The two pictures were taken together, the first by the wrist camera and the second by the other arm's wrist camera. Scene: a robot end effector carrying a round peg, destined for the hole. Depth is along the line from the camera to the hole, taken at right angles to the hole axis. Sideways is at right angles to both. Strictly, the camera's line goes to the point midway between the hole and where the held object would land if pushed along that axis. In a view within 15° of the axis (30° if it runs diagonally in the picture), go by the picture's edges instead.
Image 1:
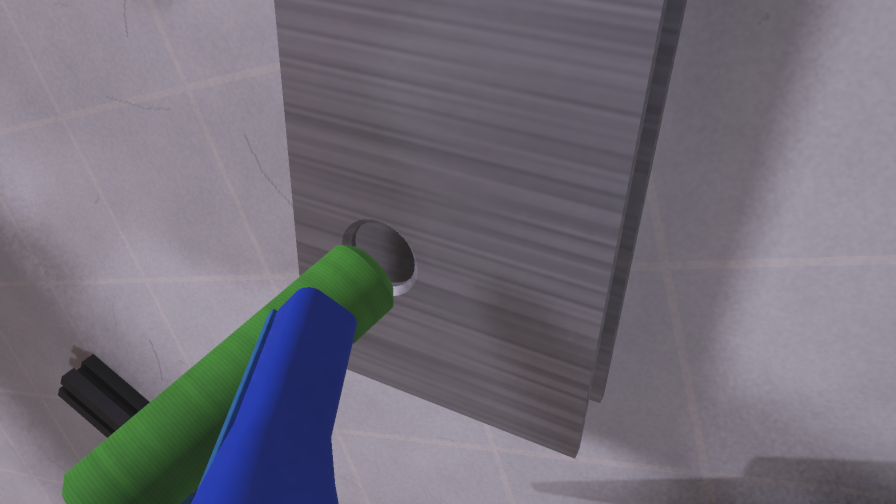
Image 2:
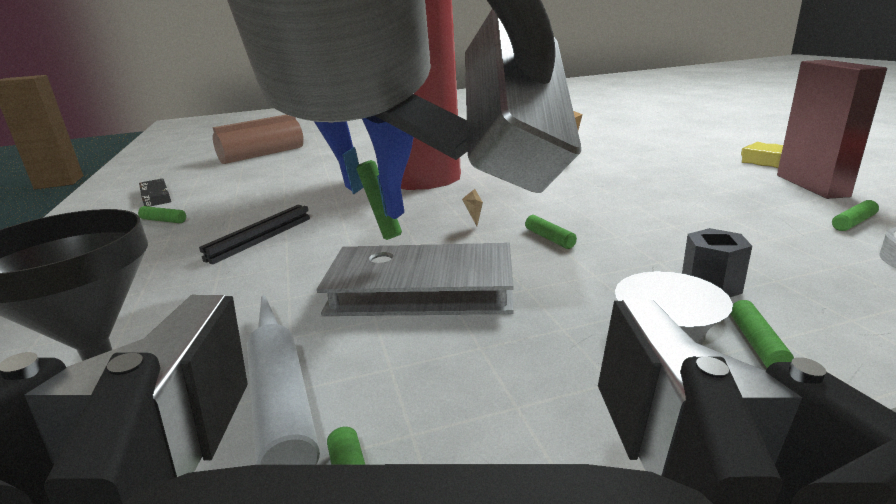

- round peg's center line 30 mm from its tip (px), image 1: x=168, y=449
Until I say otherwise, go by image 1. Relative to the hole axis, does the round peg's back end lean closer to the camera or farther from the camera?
farther
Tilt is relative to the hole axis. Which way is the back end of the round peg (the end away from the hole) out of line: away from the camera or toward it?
Away from the camera
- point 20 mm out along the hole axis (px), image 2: x=376, y=222
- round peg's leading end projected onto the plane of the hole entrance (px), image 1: x=427, y=216
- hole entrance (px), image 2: x=381, y=257
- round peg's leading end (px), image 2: x=393, y=237
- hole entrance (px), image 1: x=378, y=258
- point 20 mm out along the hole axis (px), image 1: x=298, y=335
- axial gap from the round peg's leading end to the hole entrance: 15 mm
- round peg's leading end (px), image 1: x=371, y=270
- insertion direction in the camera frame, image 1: [0.45, -0.48, 0.75]
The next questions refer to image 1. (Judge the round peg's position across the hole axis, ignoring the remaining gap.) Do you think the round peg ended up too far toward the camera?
Yes
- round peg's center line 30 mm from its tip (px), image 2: x=372, y=181
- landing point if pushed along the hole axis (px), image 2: x=396, y=263
